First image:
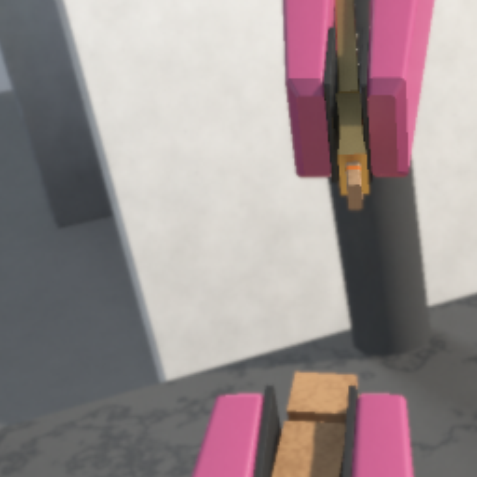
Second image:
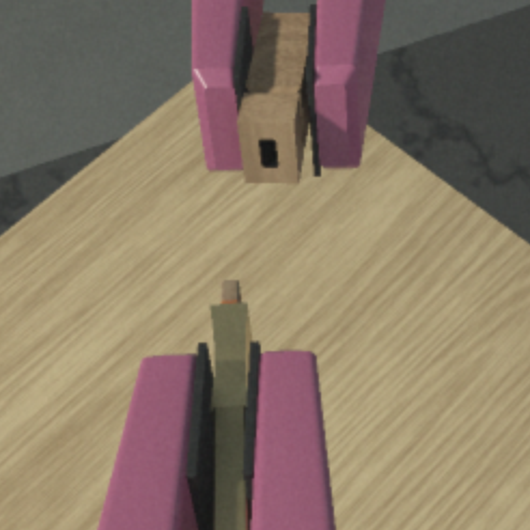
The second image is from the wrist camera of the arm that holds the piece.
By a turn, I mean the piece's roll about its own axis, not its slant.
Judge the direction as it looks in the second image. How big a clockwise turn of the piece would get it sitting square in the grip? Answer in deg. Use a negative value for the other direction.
0
